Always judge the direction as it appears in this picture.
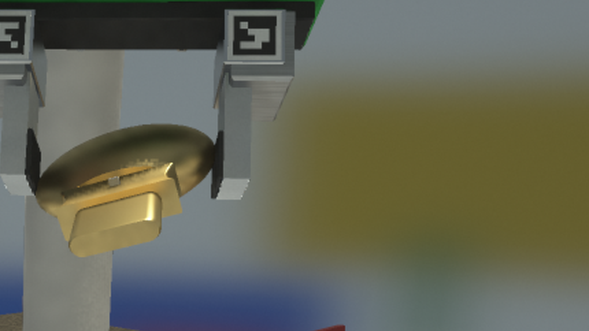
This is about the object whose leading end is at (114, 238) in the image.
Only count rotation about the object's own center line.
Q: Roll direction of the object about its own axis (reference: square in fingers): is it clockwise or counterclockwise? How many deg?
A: counterclockwise, 17 degrees
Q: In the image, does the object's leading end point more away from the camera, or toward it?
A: toward
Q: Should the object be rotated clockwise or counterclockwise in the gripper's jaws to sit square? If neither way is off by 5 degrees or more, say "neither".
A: clockwise
